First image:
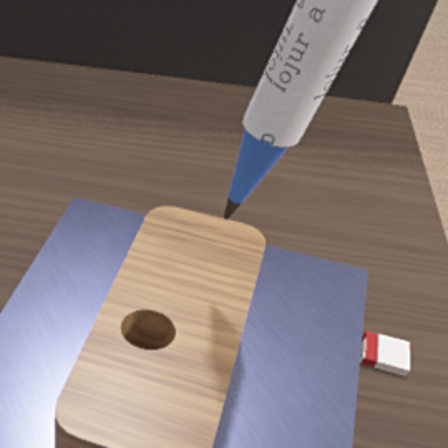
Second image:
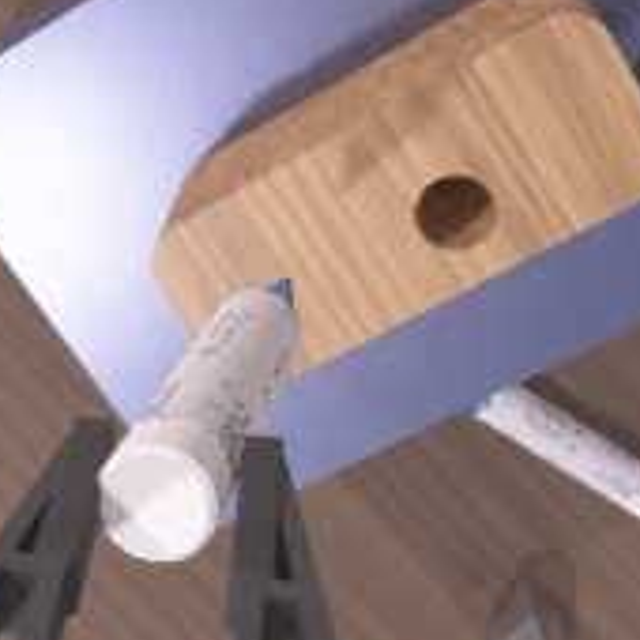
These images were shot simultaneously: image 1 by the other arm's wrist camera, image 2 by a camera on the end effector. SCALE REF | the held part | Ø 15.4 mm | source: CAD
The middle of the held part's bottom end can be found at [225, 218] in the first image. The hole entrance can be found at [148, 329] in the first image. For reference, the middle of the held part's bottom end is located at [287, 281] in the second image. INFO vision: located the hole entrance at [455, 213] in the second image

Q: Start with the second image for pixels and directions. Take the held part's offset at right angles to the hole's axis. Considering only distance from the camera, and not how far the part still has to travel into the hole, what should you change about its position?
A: Move it closer to the camera

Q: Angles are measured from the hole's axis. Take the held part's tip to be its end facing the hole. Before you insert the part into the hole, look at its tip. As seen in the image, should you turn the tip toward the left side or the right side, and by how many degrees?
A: The left side, 5 degrees

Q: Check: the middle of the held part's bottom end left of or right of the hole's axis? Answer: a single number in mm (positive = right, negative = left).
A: -32.2

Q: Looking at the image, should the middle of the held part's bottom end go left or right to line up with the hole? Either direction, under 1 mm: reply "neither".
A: Right

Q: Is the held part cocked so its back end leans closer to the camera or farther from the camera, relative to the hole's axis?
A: Closer
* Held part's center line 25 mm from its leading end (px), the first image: [262, 146]
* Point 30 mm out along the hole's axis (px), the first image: [162, 252]
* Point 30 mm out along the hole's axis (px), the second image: [462, 275]
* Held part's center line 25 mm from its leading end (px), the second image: [263, 323]
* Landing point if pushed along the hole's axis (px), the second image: [296, 235]
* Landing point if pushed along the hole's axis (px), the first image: [210, 275]
